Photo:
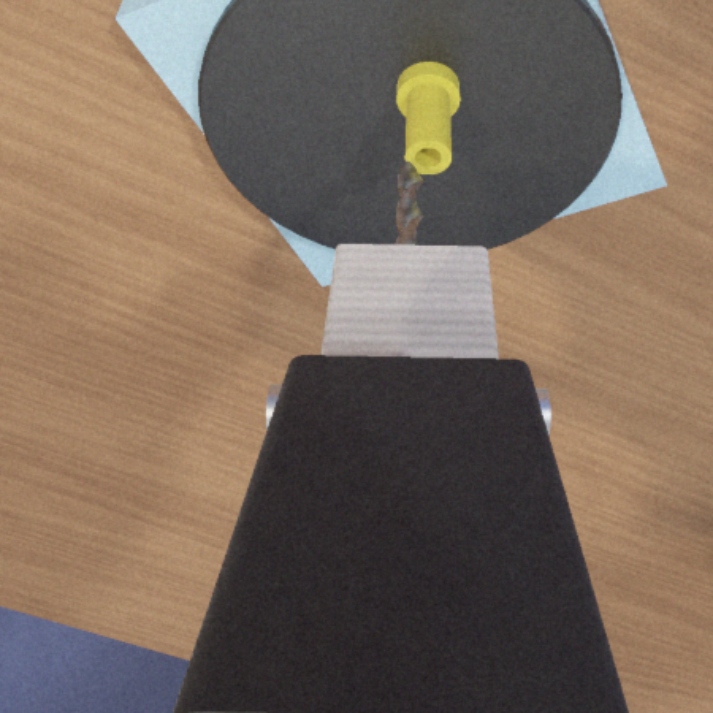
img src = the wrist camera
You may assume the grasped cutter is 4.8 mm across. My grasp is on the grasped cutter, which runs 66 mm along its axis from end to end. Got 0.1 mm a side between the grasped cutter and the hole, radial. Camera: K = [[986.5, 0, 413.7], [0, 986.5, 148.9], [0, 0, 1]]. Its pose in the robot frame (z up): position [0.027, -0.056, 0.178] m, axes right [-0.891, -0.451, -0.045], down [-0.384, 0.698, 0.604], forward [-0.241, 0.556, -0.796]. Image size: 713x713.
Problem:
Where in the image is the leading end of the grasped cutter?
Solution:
[410, 170]
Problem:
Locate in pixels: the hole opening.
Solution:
[428, 157]
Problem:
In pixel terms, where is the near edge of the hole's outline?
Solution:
[428, 147]
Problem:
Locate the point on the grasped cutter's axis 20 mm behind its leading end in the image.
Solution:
[409, 227]
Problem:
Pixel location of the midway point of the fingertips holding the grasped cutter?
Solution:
[410, 300]
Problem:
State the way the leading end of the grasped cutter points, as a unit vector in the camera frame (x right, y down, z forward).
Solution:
[0.01, -0.46, 0.89]
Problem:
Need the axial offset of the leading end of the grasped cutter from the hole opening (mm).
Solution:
3.8 mm
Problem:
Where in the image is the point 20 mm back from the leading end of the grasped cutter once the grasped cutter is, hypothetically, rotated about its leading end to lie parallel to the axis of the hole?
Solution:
[409, 250]
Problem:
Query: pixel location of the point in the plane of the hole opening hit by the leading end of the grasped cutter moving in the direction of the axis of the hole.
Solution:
[411, 157]
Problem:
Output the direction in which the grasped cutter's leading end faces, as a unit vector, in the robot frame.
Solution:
[-0.04, 0.17, -0.98]
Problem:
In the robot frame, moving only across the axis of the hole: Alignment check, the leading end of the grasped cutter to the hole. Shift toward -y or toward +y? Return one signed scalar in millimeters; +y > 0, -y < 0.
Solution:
-1.4
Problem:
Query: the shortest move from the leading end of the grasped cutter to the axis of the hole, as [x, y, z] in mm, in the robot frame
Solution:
[-3.0, -1.4, -0.1]
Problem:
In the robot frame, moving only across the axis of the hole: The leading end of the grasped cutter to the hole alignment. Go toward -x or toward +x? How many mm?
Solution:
-x, 3.0 mm
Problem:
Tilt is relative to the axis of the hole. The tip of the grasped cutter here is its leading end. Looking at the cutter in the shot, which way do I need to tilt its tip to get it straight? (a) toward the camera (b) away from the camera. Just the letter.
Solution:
a
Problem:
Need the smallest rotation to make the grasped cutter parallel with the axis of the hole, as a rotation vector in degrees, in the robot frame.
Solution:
[-13, -6, 0]
